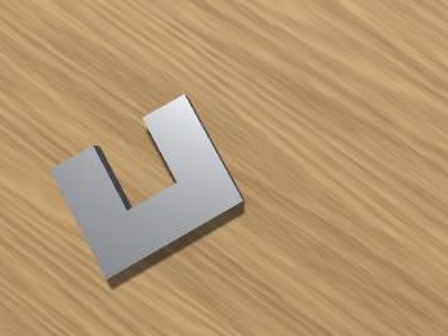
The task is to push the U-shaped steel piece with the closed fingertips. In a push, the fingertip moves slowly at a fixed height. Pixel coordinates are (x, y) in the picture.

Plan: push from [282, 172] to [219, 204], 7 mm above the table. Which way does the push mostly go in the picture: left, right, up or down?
left

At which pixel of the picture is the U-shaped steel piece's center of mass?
[151, 190]

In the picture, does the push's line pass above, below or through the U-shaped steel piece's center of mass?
Below it

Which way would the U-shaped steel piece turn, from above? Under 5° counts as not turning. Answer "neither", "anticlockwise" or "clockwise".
clockwise
